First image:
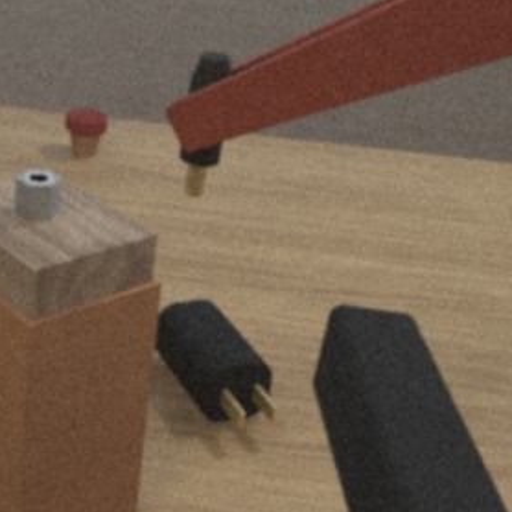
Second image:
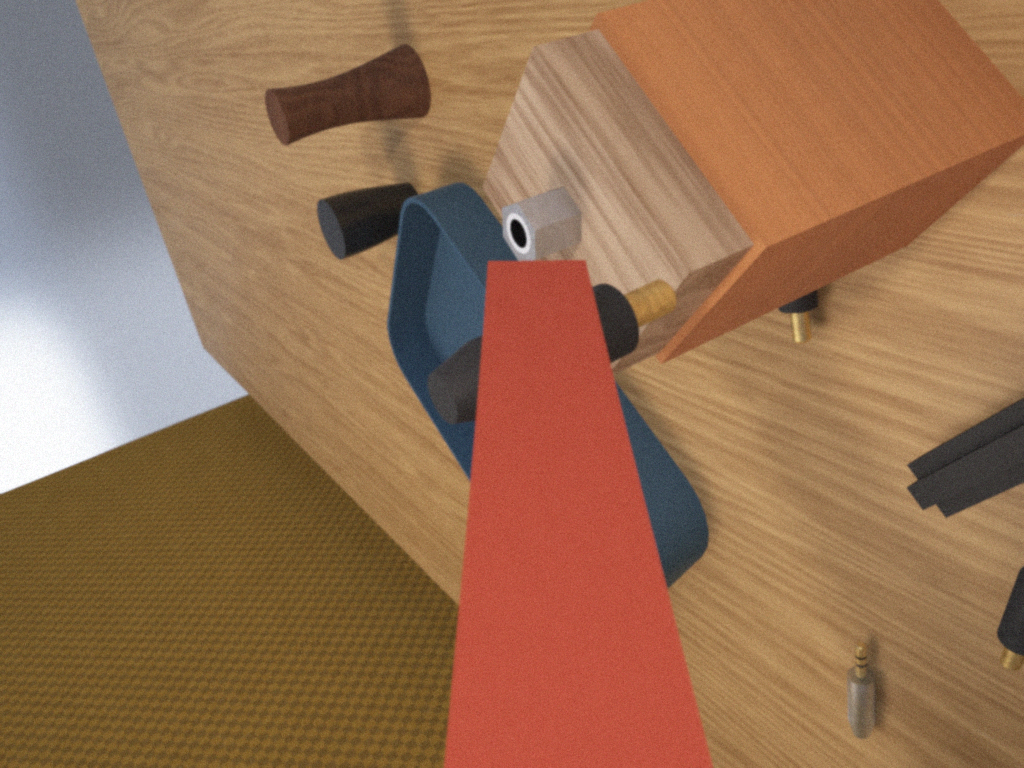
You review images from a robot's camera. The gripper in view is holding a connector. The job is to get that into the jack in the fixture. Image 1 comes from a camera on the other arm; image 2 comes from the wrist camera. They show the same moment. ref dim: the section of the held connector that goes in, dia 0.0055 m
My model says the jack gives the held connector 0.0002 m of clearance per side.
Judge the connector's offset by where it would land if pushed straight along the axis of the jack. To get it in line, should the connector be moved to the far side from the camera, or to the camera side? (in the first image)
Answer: To the far side from the camera, 5.2 mm.
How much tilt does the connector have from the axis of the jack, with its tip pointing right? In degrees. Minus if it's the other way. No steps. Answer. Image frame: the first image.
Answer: -2
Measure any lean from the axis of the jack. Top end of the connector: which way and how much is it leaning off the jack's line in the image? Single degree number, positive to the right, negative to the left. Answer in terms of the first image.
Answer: 2°
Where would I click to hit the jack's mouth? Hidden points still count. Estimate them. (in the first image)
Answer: (38, 177)
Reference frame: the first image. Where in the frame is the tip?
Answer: (193, 194)
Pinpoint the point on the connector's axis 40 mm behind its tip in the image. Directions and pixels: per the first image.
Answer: (215, 60)
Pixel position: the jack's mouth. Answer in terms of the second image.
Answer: (518, 233)
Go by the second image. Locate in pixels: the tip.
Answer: (667, 294)
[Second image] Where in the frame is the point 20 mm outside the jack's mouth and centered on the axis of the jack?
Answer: (428, 266)
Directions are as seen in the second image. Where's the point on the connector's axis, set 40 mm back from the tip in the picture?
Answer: (449, 395)
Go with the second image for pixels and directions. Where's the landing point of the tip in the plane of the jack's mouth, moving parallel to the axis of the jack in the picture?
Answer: (674, 291)
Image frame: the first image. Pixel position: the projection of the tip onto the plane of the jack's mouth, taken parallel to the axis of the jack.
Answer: (192, 199)
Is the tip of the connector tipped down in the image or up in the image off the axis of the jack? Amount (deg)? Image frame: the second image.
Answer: up, 1°
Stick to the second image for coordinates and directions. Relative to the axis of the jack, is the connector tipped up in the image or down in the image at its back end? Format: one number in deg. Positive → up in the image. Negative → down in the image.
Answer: -1
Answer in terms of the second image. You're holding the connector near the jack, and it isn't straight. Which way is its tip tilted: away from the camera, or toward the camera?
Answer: away
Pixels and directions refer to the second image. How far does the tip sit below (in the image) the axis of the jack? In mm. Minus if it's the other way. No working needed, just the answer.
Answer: 19.1
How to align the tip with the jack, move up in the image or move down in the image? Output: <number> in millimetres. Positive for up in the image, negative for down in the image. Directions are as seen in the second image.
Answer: 19.1
